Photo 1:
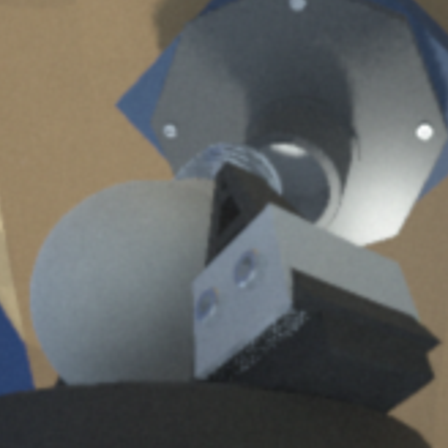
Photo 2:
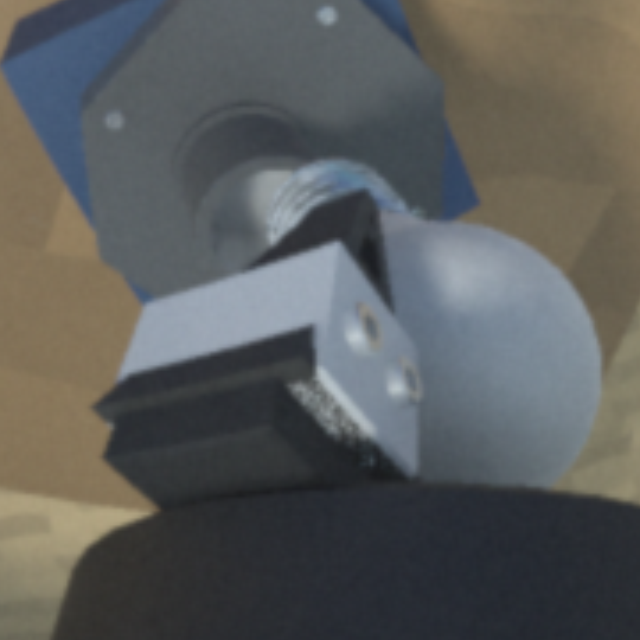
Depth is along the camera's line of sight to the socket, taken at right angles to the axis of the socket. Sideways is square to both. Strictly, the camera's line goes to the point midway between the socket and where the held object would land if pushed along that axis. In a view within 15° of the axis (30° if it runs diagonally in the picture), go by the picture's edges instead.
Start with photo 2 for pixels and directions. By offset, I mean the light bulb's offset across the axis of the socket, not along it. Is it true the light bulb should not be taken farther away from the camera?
No
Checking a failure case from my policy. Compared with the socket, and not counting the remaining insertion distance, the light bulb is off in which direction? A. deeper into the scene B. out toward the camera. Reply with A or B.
B
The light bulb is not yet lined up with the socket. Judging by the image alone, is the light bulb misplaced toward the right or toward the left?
Toward the right
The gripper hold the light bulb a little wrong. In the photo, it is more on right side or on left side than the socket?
Right side
